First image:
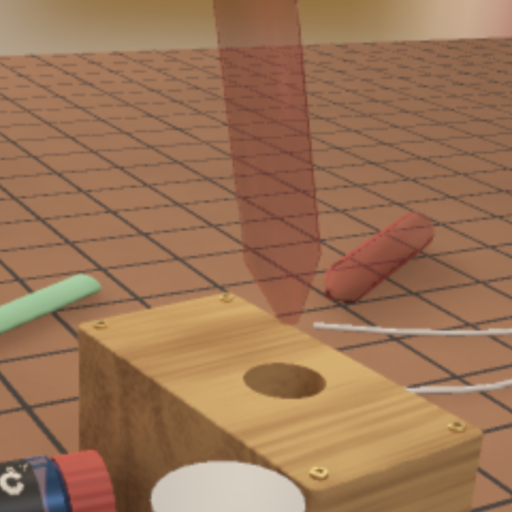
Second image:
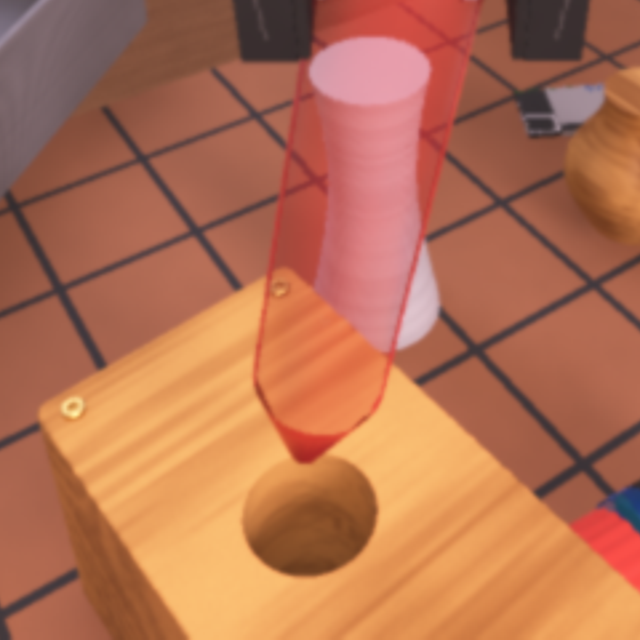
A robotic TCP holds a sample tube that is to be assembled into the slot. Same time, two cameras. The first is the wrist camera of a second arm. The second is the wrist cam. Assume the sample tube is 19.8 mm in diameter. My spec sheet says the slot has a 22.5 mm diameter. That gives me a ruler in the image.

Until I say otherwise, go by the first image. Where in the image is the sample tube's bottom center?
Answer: [289, 322]
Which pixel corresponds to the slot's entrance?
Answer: [284, 380]
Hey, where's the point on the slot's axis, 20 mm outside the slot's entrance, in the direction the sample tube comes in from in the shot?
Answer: [290, 311]
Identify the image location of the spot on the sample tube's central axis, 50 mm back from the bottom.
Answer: [269, 131]
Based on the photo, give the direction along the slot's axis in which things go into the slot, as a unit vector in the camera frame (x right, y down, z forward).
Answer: [-0.05, 0.89, 0.45]
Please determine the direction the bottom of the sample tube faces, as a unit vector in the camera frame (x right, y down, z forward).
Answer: [0.12, 0.91, 0.41]
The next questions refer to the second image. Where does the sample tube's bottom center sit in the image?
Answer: [304, 450]
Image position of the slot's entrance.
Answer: [310, 511]
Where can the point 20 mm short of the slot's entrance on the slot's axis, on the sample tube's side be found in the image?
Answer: [304, 431]
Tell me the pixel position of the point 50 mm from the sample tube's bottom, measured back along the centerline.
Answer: [351, 217]
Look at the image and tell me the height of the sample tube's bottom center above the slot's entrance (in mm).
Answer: 17 mm
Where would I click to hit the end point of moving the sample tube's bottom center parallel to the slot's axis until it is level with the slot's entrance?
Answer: [309, 516]
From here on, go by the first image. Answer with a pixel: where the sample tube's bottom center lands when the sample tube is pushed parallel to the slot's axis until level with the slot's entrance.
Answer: [285, 379]
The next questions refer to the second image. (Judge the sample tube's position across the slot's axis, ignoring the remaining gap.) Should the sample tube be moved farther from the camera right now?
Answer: Yes
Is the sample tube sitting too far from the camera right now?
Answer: No
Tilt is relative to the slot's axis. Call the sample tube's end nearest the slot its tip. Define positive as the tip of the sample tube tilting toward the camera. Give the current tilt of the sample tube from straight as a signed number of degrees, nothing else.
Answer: -3.2
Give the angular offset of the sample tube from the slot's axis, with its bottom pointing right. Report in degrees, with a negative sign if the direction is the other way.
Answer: -9.8
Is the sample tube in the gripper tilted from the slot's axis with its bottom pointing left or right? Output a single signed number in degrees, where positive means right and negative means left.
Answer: -9.8
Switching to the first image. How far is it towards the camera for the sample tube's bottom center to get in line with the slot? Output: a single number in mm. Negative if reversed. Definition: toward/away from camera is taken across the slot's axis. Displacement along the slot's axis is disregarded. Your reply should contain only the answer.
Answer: 1
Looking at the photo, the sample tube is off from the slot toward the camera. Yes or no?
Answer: No
